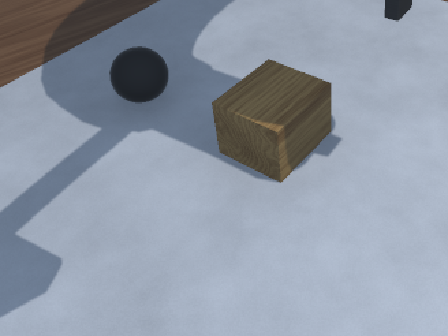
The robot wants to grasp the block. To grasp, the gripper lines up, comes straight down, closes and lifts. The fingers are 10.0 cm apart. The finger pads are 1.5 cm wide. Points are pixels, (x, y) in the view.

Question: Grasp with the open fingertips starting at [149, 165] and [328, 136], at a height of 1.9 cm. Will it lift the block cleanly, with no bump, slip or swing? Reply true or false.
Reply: false
